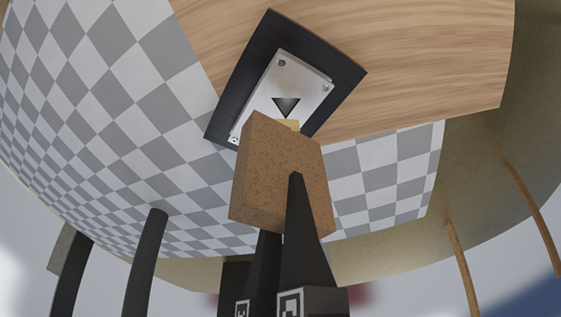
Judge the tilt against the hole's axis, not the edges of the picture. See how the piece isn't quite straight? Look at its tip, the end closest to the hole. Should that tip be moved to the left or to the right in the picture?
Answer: Right
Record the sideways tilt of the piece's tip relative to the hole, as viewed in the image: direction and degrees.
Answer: Left, 1.7°
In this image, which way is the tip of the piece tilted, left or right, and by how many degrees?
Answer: Left, 1.7 degrees
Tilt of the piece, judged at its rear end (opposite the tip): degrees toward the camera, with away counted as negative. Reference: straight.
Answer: -1.8°
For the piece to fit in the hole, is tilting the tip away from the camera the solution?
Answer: Yes
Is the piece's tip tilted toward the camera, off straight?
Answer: Yes.
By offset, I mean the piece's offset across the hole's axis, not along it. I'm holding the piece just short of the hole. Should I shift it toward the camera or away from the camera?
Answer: I should shift it toward the camera.
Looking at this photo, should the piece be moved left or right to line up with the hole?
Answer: It should be moved right.
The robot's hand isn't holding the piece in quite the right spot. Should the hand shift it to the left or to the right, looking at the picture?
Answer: It should shift it to the right.
